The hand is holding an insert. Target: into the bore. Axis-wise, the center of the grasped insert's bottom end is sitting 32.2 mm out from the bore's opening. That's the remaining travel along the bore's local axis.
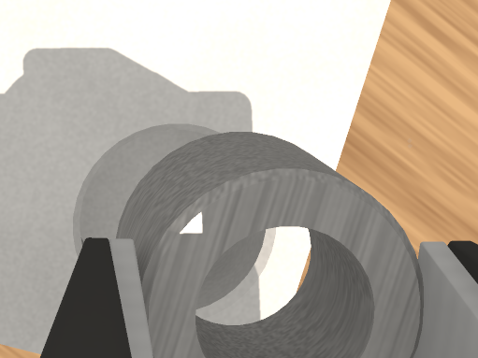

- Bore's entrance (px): (175, 224)
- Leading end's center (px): (236, 252)
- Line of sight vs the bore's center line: 21.4°
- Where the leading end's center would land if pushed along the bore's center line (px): (176, 175)
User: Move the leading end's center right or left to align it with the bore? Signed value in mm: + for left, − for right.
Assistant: +0.1
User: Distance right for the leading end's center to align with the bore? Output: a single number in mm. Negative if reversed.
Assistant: -0.1
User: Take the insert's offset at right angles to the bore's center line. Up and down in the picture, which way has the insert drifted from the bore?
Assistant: Up
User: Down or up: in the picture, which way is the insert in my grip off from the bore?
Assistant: up
